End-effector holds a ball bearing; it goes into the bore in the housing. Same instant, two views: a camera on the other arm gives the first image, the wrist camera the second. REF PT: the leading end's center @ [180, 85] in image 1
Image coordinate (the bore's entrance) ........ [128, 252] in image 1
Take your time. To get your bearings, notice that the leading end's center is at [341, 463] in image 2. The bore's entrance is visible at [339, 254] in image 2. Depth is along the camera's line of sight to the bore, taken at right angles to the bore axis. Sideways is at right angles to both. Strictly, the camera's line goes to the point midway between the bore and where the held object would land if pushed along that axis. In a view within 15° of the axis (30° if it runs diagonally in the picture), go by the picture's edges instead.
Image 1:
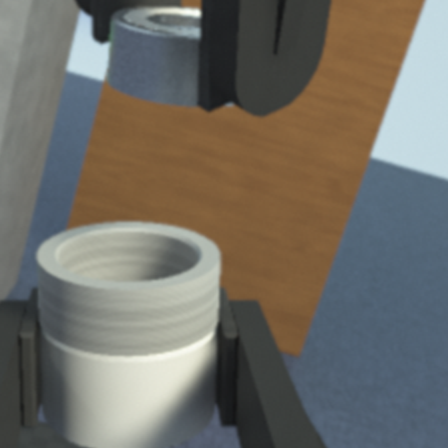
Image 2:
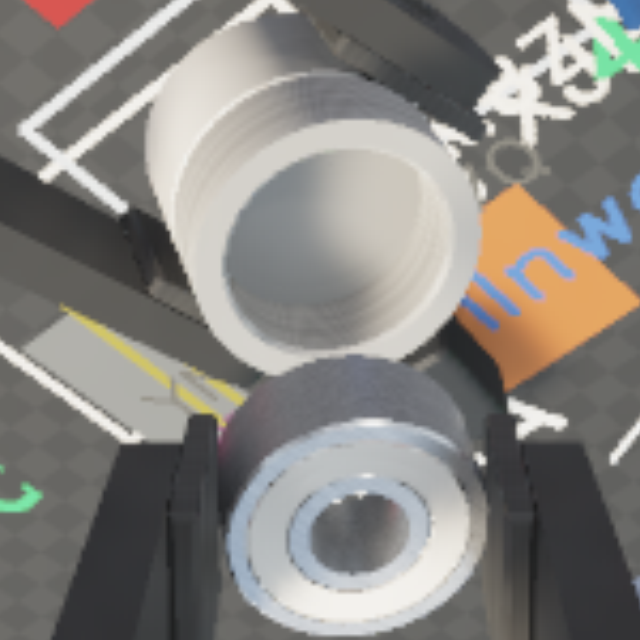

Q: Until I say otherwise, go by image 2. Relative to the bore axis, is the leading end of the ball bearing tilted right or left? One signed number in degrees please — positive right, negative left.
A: +6
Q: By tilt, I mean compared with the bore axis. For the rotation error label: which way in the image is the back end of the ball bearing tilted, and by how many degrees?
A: Left, 6°
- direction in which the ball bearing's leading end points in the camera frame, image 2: [-0.13, -0.46, 0.88]
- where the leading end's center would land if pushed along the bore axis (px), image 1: [177, 260]
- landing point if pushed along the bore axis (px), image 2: [266, 299]
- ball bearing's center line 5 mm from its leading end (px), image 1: [184, 46]
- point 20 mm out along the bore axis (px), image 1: [128, 110]
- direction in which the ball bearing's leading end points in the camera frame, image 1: [-0.08, 0.93, 0.35]
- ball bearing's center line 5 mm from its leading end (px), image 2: [352, 505]
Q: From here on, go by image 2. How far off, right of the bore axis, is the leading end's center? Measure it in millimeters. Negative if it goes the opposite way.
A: -7
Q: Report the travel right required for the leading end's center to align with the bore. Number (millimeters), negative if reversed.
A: +7
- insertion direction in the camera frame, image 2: [-0.25, -0.44, 0.87]
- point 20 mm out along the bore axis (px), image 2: [410, 383]
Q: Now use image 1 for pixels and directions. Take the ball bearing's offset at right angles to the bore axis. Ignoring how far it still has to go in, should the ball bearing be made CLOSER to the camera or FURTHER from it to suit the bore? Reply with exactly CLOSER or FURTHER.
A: FURTHER
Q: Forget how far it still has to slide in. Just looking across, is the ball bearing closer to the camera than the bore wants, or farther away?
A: closer
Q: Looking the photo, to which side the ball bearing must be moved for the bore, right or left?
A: Left
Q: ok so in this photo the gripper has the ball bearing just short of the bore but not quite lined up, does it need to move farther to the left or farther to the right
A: farther to the left
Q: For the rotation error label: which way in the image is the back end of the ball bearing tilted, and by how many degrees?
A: Right, 5°
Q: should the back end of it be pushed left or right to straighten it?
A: left
